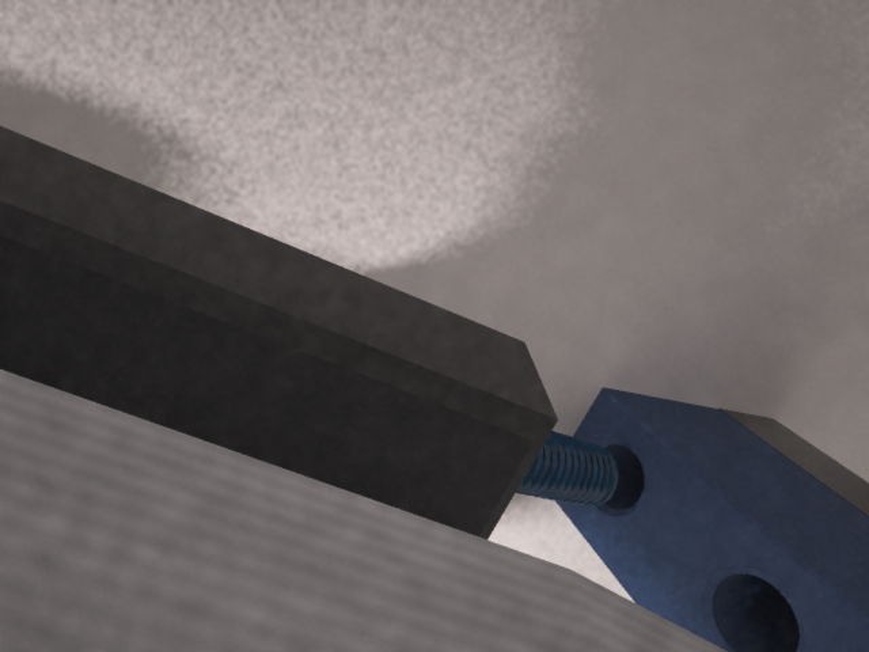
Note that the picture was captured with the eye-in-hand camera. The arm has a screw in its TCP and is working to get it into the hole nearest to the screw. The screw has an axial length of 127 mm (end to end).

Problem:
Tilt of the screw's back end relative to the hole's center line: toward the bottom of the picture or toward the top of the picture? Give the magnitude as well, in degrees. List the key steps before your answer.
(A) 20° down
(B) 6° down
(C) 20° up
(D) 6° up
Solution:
Tip at [592, 475]
20 mm back along its center line: [553, 465]
If it were straight, that would be at [548, 473]
The difference has a component of 7.7 px toward the top of the picture
At about 3.46 px/mm, that's 7.7 / 3.46 = 2.2 mm
Its back end leans asin(2.2 / 20) = 6° that way, so its tip points toward the bottom of the picture
So: D
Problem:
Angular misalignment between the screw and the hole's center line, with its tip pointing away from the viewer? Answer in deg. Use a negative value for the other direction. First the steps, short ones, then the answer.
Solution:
Tip at [592, 475]
20 mm back along its center line: [553, 465]
If it were straight, that would be at [548, 473]
The difference has a component of 4.7 px toward the viewer
At about 2.47 px/mm, that's 4.7 / 2.47 = 1.9 mm
Its back end leans asin(1.9 / 20) = 5° that way, so its tip points away from the viewer
So: +5
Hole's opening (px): [612, 476]
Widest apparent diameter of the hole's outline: 67 px
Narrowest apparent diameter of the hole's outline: 52 px
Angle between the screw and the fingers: 64°
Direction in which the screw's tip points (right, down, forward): [0.76, 0.31, 0.57]
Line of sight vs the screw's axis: 35°
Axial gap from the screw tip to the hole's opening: 9.8 mm
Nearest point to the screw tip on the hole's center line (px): [592, 475]
